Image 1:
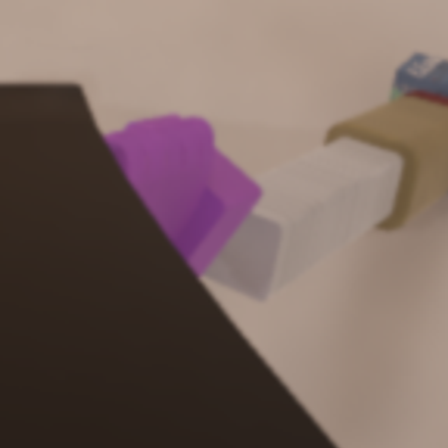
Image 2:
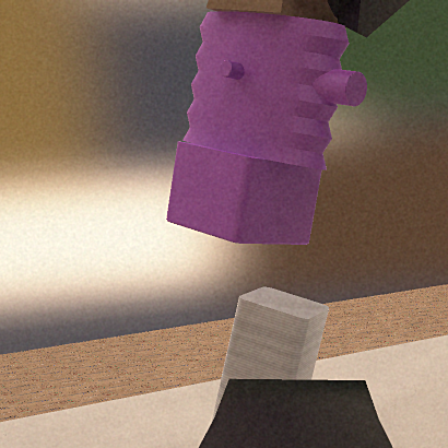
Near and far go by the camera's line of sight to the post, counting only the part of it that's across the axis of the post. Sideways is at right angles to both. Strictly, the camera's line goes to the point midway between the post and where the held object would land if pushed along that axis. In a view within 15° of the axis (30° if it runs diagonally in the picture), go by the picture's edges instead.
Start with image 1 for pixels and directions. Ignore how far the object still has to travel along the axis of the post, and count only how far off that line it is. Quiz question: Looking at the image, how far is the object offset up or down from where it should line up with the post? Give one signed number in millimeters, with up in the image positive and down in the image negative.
+9.5 mm
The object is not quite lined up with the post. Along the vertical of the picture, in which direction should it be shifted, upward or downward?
Downward
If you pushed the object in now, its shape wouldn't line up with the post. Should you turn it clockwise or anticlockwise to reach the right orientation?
Turn it anticlockwise.
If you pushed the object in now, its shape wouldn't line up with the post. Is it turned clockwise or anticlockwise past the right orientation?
It's turned clockwise past it.
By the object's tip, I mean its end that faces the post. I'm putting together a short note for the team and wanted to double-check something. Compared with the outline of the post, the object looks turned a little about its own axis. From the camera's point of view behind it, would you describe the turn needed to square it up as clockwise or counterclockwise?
Counterclockwise
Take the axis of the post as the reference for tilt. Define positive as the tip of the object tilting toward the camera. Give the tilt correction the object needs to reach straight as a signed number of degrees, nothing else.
3.9
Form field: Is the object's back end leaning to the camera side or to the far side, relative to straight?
The back end leans 3.9° to the camera side.
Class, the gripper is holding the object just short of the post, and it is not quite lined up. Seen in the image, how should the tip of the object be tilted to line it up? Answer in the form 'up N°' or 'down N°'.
up 1.7°
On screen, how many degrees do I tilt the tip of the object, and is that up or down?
1.7°, up
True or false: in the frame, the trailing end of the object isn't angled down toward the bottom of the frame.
True
